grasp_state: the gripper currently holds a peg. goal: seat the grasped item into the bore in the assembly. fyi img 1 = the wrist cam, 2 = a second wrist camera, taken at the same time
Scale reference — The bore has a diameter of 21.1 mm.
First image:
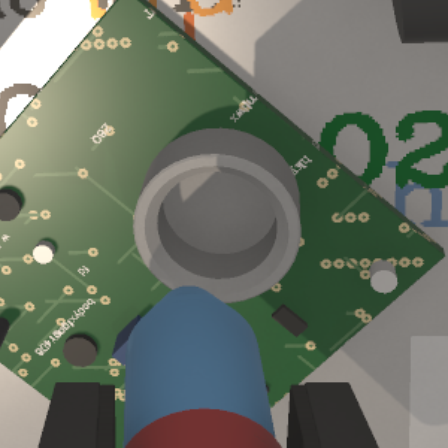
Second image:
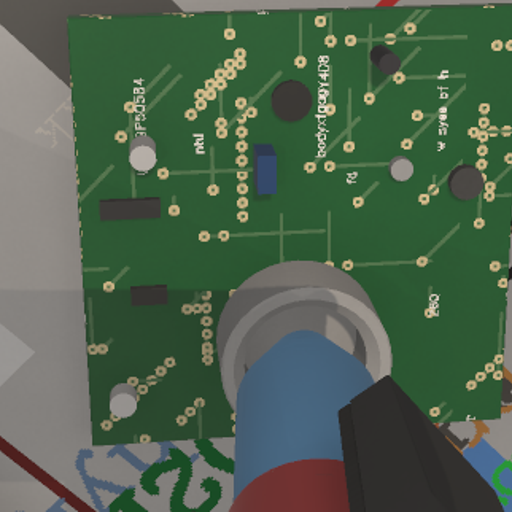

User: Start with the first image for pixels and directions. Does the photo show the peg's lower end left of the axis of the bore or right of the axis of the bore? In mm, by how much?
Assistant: left, 2.6 mm

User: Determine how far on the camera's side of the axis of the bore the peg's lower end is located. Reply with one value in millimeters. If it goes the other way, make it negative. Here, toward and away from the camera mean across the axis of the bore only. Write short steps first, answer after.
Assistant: The first image: leading end at [188, 311], bore at [215, 231]
The second image: leading end at [303, 357], bore at [307, 368]
Let g be the gap along the axis, d the offset away from the first image's camera, and s the offset to the right in the first image
s ≈ -2.6 mm
In the first image it looks 13.5 mm out along the axis: 0.47 g + 0.88 d + 0.01 s = 13.5
In the second image it looks -1.8 mm out along the axis: 0.49 g - 0.83 d + 0.26 s = -1.8
Solving: g = 12.5 mm, d = 8.7 mm
=> -8.7

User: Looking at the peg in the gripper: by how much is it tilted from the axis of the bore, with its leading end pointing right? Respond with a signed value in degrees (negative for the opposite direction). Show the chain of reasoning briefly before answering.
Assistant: Leading end at [188, 311]
30 mm back along its center line: [198, 432]
If it were straight, that would be at [169, 430]
The difference has a component of 29.2 px right
At about 7.33 px/mm, that's 29.2 / 7.33 = 4.0 mm
Its rear end leans asin(4.0 / 30) = 8° that way, so its leading end points left
=> -8
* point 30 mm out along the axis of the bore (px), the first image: [203, 329]
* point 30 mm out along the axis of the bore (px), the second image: [339, 469]
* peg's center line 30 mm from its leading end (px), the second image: [313, 485]
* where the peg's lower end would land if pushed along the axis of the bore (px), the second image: [292, 321]
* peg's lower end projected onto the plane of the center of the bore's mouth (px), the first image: [194, 272]

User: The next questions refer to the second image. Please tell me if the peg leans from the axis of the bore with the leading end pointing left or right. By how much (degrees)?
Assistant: right, 7°
